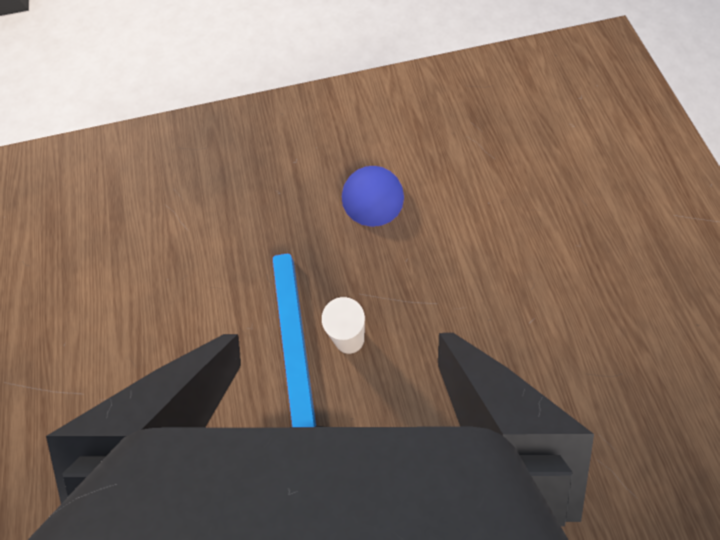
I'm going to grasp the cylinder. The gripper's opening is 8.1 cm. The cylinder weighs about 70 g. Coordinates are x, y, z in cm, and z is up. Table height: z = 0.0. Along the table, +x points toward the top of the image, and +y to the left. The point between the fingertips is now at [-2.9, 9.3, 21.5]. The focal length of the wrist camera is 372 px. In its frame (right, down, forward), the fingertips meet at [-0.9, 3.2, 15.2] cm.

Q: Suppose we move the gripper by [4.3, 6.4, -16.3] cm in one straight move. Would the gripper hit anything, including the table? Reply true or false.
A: true

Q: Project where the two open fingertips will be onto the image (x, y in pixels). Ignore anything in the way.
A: [230, 316] and [324, 315]

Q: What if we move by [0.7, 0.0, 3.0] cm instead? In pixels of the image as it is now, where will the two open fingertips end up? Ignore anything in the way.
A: [213, 319] and [454, 317]

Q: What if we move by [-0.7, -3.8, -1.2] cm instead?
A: [335, 368] and [522, 367]

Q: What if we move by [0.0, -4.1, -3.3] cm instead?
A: [343, 355] and [507, 354]

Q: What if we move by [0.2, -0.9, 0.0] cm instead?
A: [263, 344] and [460, 343]

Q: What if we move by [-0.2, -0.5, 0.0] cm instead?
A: [251, 354] and [450, 353]

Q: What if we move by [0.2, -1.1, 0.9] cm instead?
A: [261, 342] and [471, 341]
